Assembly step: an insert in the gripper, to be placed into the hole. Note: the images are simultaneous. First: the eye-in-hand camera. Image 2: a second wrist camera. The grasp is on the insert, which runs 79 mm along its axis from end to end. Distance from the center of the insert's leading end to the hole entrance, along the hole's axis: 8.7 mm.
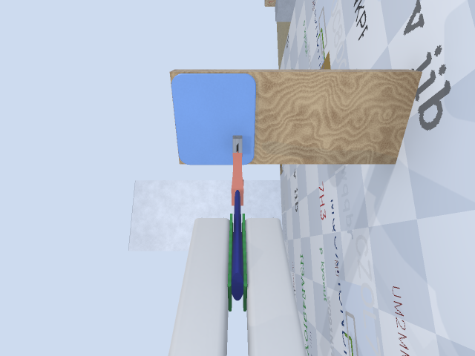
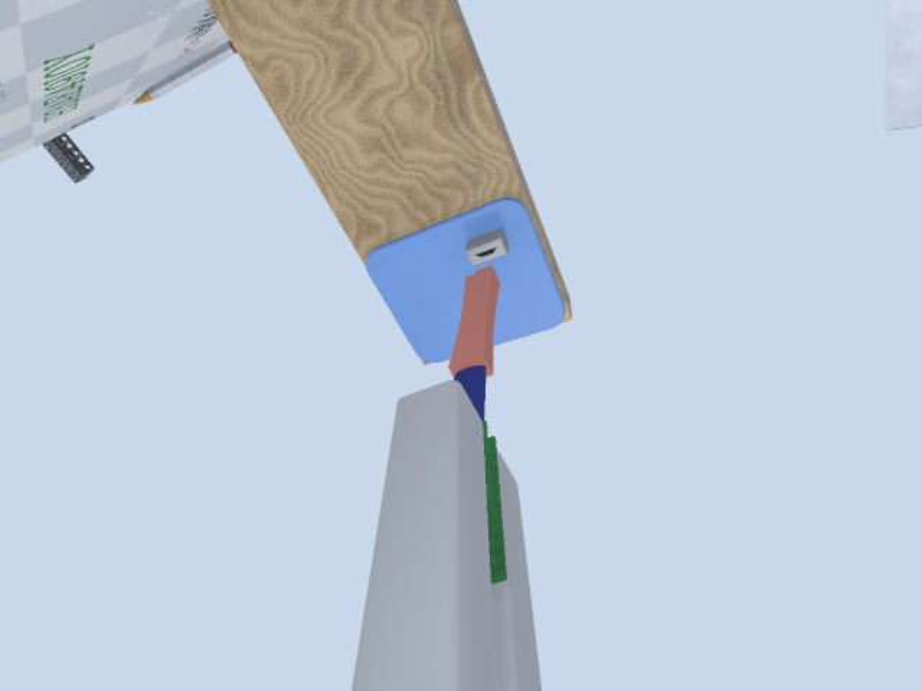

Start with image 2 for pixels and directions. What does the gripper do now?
It's lined up and straight, so slide it straight in.
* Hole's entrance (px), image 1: (237, 148)
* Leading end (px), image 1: (237, 154)
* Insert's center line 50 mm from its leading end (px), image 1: (237, 213)
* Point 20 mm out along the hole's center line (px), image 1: (237, 164)
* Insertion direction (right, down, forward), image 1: [0.00, -0.45, 0.89]
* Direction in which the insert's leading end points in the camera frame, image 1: [0.00, -0.45, 0.89]
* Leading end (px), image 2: (484, 268)
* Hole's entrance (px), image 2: (486, 253)
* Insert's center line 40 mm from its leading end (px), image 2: (470, 371)
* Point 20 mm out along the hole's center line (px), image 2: (481, 292)
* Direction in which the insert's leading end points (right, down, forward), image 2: [0.10, -0.58, 0.81]
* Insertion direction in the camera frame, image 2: [0.10, -0.58, 0.81]
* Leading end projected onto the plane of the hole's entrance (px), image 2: (486, 253)
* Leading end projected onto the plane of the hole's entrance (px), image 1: (237, 148)
